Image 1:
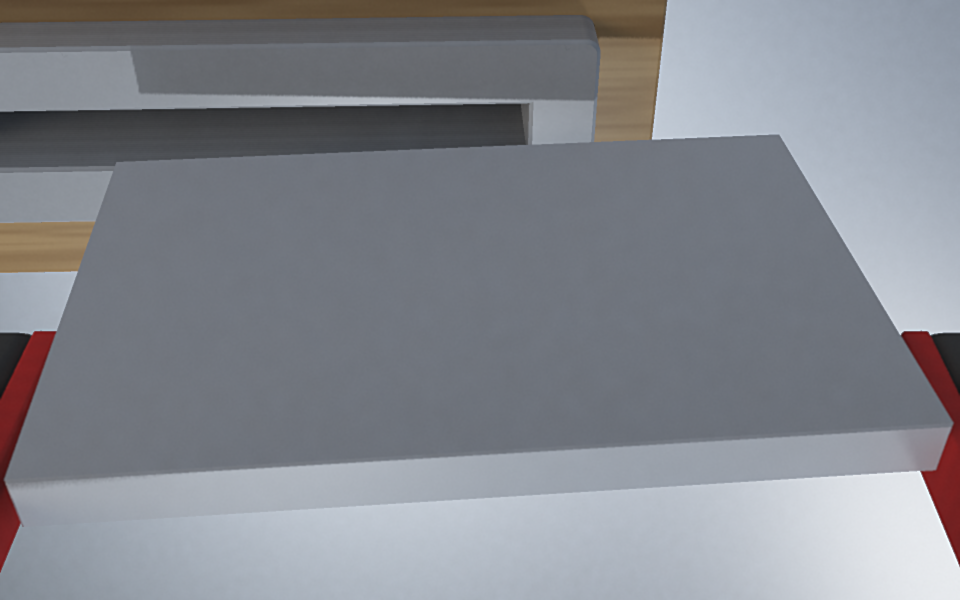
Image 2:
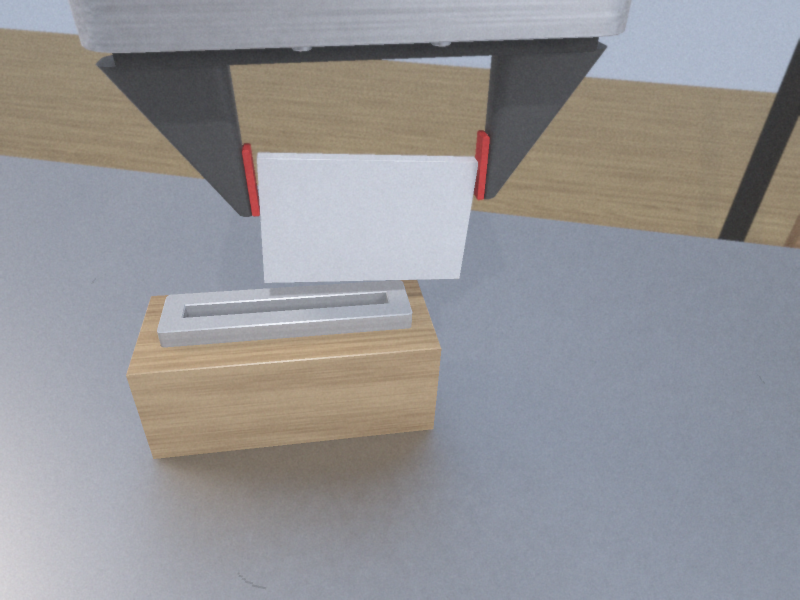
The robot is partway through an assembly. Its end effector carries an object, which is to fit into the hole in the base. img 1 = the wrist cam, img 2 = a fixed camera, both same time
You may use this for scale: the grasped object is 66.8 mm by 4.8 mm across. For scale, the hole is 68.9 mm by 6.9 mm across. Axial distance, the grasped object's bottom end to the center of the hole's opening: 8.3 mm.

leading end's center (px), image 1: (454, 167)
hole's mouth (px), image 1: (210, 138)
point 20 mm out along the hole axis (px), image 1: (176, 246)
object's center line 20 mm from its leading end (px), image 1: (468, 284)
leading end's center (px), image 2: (364, 277)
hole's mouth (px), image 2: (288, 303)
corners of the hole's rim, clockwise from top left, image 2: (185, 305), (385, 291), (388, 302), (182, 317)
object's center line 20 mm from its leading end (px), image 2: (366, 225)
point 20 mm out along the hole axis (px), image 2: (283, 253)
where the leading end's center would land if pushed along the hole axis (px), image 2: (364, 297)
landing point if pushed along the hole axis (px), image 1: (453, 127)
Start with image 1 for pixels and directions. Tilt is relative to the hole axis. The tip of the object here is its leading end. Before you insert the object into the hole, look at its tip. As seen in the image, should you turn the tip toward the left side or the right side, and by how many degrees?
The right side, 3 degrees
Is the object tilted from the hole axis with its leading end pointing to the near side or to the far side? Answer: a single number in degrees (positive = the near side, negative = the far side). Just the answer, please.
-1
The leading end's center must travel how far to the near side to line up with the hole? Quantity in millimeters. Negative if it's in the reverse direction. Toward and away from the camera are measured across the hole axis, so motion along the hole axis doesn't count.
-6.4
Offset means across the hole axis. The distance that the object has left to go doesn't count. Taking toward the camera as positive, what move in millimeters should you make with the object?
-6.4 mm
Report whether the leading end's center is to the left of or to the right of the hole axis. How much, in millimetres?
right, 25.5 mm
